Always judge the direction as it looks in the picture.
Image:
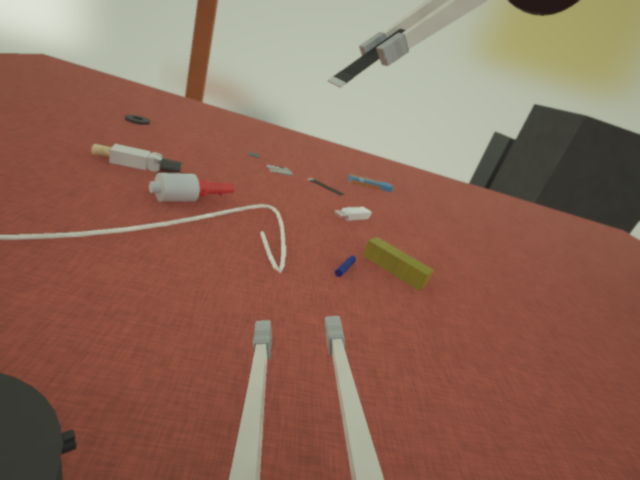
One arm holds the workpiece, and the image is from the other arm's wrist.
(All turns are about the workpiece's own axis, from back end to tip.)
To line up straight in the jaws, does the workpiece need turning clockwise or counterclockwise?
Counterclockwise
